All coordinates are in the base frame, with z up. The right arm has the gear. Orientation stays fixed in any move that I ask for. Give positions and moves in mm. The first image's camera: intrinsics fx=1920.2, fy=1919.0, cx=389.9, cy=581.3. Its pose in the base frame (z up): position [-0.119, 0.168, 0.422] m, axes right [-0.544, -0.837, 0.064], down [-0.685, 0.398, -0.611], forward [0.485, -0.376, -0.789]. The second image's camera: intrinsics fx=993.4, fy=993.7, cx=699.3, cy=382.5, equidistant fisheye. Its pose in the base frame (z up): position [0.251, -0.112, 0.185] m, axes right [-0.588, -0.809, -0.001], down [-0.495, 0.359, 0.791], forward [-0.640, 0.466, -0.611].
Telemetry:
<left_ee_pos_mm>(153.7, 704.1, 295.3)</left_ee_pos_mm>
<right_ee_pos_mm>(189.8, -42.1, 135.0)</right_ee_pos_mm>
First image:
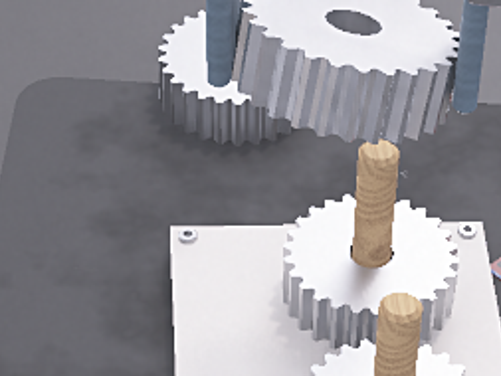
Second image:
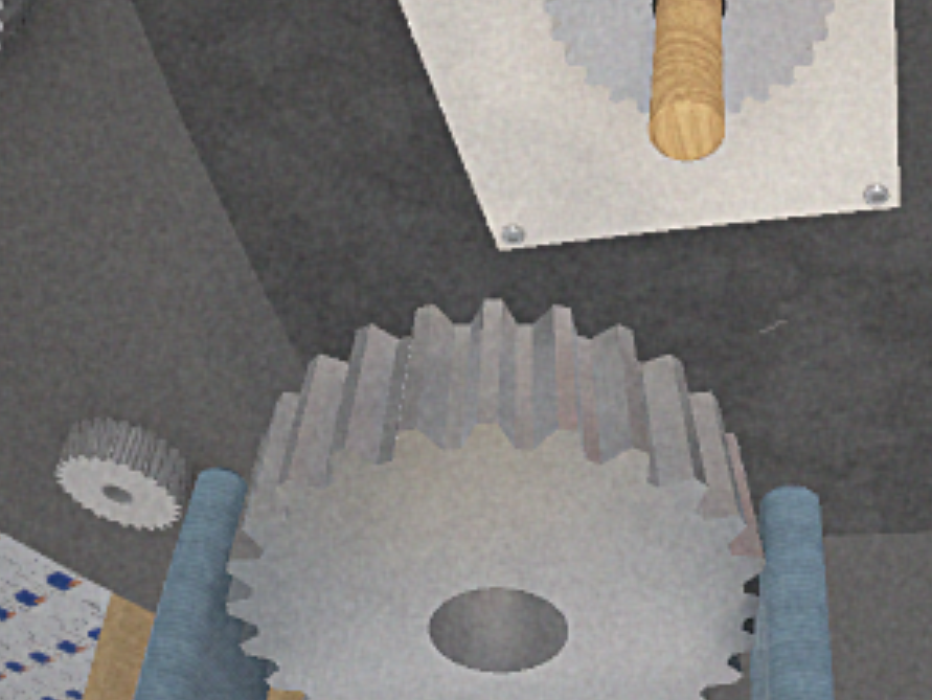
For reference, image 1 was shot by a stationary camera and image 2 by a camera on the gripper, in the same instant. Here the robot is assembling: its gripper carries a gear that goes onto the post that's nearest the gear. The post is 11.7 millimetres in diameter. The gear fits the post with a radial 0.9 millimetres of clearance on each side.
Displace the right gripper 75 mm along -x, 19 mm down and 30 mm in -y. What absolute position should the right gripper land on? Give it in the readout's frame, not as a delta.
(114.8, -72.1, 116.0)
